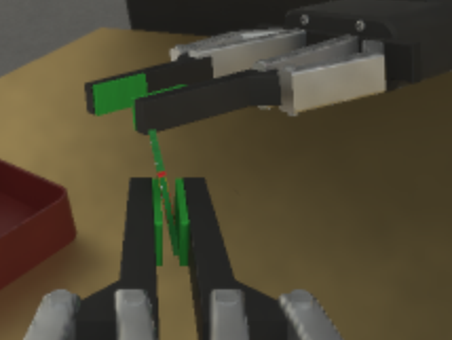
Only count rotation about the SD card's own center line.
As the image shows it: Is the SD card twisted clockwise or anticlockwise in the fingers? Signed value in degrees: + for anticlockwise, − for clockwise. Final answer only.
11
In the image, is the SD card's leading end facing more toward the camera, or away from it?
away
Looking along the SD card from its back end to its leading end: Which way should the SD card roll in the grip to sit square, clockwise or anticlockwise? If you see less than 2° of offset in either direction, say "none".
clockwise
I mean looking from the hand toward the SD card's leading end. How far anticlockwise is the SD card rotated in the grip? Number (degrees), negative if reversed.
11
